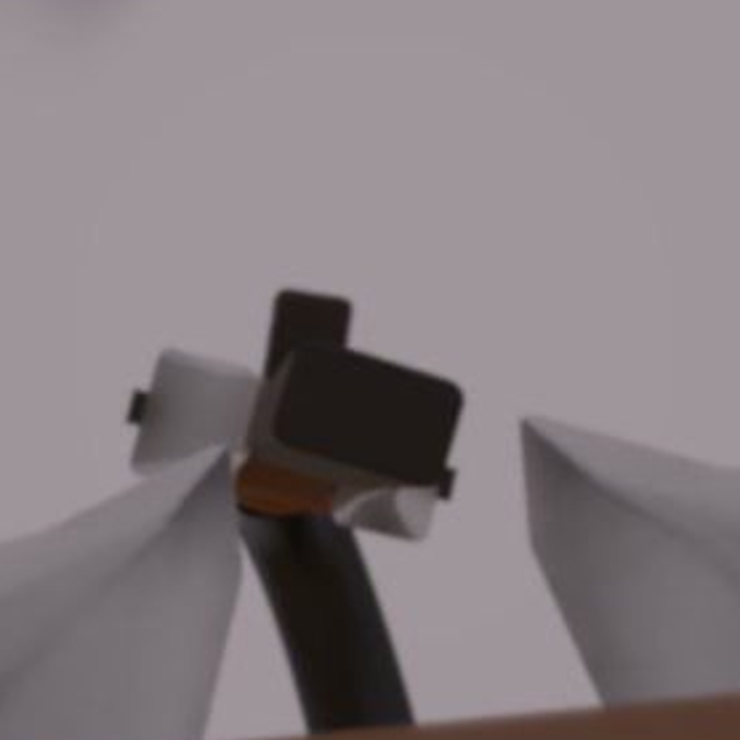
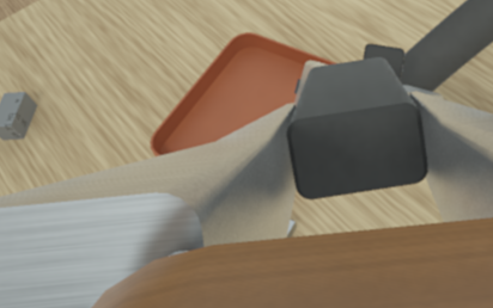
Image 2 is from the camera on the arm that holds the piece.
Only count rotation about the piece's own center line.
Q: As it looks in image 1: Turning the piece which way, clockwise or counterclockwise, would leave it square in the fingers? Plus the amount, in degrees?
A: 3 degrees counterclockwise
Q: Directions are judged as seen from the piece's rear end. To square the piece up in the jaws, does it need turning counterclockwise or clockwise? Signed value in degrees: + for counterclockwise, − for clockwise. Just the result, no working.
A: -3
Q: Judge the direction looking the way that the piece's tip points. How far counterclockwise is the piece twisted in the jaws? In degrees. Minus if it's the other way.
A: 3
